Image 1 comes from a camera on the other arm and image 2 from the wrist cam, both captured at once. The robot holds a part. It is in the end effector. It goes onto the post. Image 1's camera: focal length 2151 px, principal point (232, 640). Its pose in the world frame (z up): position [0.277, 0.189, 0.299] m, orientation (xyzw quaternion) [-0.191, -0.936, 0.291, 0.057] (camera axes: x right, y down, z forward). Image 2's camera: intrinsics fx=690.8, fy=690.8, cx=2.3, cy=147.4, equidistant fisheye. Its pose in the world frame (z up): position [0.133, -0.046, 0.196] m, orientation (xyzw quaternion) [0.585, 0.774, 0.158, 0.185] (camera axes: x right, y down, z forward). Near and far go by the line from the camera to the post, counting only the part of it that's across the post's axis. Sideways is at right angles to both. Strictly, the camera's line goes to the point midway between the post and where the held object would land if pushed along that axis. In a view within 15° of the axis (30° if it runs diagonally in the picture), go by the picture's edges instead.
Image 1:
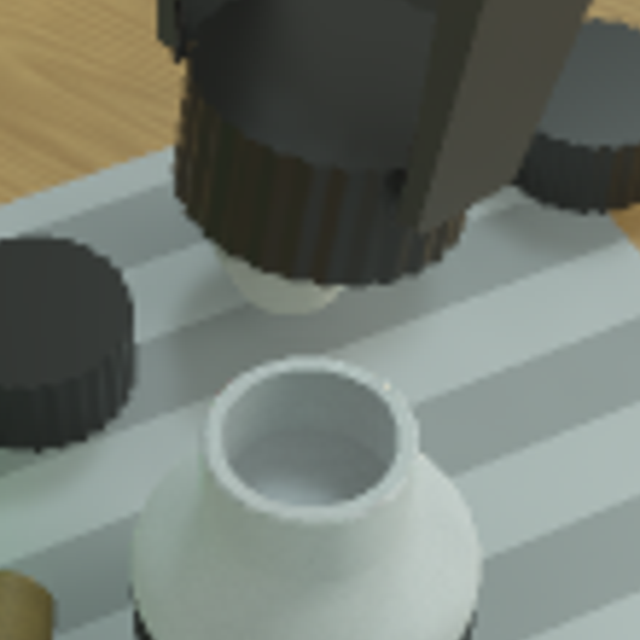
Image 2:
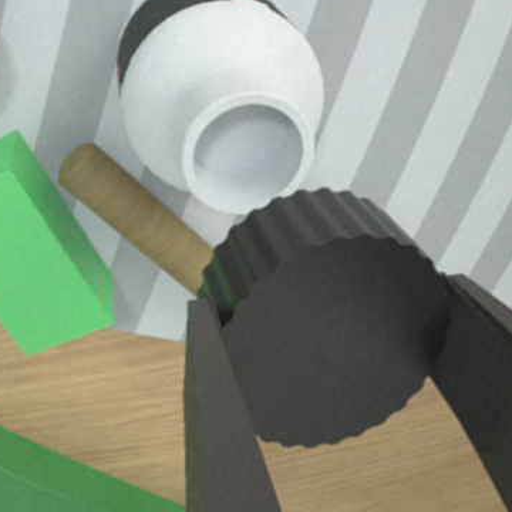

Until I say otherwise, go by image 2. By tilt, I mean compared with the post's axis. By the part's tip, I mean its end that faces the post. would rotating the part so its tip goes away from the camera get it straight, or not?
no

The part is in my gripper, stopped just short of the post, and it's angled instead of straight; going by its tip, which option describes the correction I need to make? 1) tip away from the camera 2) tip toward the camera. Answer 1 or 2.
2

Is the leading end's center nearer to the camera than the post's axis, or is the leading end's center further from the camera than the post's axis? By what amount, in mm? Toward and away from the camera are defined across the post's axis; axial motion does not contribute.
0 mm
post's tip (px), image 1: (309, 436)
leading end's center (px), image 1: (320, 189)
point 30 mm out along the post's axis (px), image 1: (315, 289)
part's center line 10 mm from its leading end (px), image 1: (333, 123)
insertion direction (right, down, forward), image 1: [0.01, 0.57, 0.82]
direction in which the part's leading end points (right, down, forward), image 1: [-0.13, 0.64, 0.76]
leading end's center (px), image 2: (305, 293)
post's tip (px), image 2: (248, 157)
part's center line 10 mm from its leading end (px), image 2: (323, 325)
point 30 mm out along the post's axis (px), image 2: (281, 233)
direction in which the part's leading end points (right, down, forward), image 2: [0.10, -0.31, 0.95]
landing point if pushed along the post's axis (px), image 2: (248, 156)
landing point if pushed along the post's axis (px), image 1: (311, 435)
